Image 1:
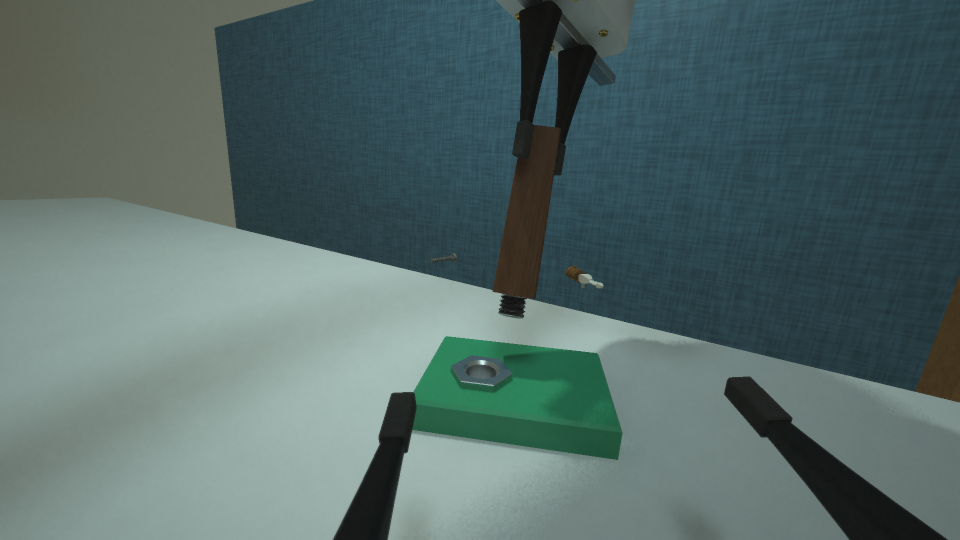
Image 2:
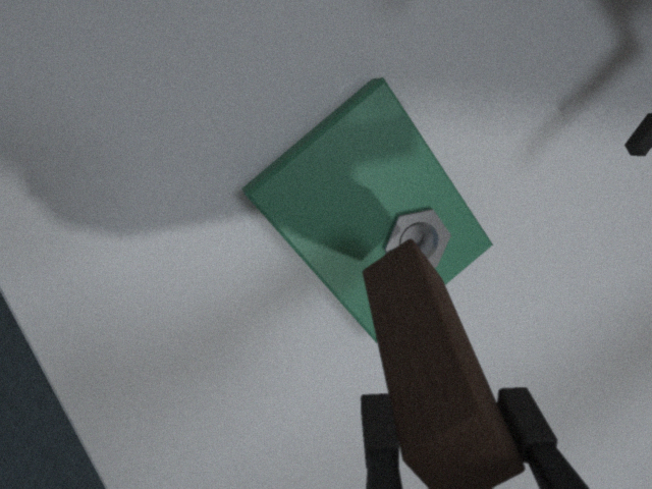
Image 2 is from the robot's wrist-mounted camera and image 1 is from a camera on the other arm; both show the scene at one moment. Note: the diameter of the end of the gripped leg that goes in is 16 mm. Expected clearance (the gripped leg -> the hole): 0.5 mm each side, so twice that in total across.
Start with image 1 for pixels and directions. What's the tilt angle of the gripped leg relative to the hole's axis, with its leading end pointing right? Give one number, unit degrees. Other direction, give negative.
-5.6

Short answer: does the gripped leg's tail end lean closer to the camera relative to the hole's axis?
No

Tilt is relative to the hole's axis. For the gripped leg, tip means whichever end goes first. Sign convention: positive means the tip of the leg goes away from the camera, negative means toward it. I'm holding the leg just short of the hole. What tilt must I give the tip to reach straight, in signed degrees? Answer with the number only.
13.8

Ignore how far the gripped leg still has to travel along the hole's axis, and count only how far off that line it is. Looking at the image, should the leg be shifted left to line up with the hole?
Yes

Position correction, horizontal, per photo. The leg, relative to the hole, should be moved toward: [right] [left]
Left

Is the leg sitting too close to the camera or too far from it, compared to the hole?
Too far

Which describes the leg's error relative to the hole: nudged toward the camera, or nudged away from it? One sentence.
It's nudged away from the camera.
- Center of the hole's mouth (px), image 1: [481, 369]
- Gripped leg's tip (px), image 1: [510, 315]
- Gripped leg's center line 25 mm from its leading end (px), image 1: [517, 273]
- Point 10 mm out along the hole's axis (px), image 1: [482, 352]
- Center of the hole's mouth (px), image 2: [418, 242]
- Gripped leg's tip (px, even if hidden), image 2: [398, 263]
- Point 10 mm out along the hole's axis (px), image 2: [427, 248]
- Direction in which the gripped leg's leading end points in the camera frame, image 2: [-0.01, -0.38, 0.92]
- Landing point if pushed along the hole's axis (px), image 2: [377, 245]
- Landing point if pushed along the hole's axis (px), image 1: [507, 357]
